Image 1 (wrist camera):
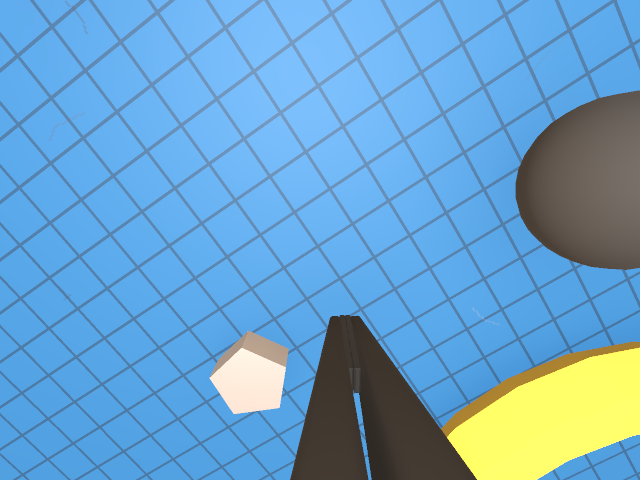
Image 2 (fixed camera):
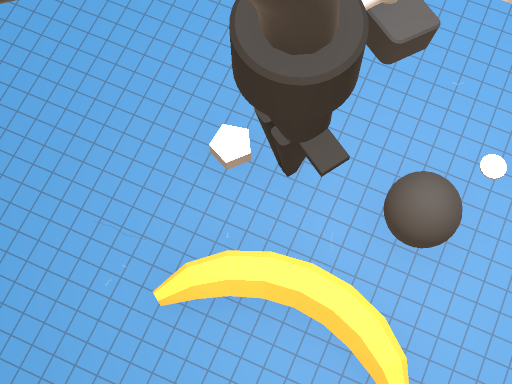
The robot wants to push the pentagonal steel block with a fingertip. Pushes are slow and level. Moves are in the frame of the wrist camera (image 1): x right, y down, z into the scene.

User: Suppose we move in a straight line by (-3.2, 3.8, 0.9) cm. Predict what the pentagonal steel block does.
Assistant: It slides, and turns clockwise by about 20° (seen from above).
